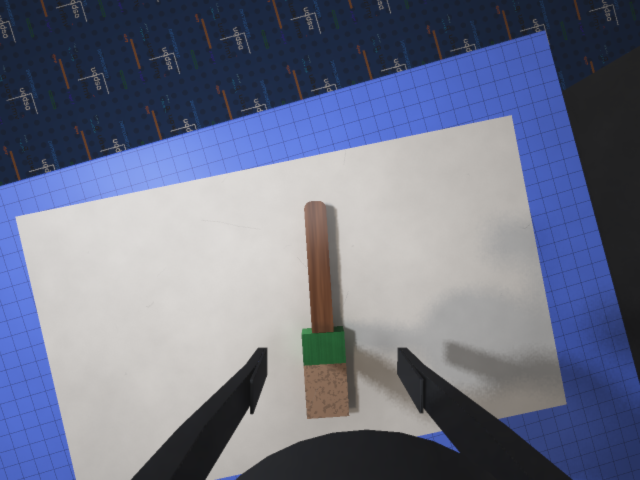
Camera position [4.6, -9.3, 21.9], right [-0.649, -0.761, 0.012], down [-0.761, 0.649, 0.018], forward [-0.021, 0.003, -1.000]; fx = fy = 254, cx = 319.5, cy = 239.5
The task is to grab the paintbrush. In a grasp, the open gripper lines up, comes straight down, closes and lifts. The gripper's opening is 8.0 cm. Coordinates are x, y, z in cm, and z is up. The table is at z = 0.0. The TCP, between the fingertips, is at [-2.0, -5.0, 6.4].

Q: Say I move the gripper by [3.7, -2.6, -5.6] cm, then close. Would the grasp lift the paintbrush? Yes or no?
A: Yes
